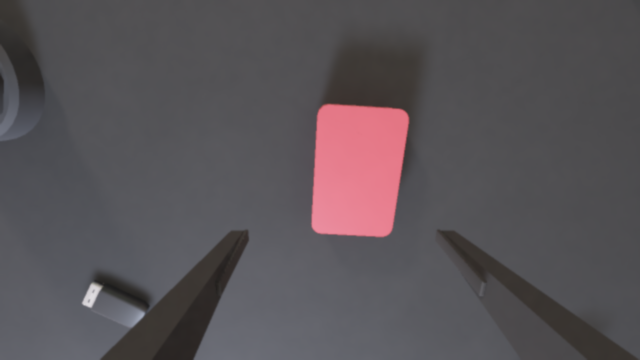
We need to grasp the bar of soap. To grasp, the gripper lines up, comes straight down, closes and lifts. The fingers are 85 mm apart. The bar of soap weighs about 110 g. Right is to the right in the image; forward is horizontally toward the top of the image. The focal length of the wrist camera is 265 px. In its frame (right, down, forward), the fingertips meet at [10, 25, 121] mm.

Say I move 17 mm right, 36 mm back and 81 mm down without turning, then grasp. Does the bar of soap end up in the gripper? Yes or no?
No

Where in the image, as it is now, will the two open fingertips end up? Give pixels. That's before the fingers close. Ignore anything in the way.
[300, 224] and [408, 224]

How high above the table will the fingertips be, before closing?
9 mm

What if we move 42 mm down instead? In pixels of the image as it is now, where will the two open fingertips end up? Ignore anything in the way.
[266, 200] and [406, 200]

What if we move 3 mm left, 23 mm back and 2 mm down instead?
[247, 275] and [421, 275]

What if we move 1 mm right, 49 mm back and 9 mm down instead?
[262, 307] and [419, 307]

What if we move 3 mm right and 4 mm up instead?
[254, 239] and [447, 239]

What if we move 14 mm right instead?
[278, 234] and [465, 234]

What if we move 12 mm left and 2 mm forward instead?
[222, 230] and [410, 230]

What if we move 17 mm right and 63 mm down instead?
[297, 189] and [422, 189]

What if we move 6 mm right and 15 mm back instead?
[263, 262] and [443, 262]
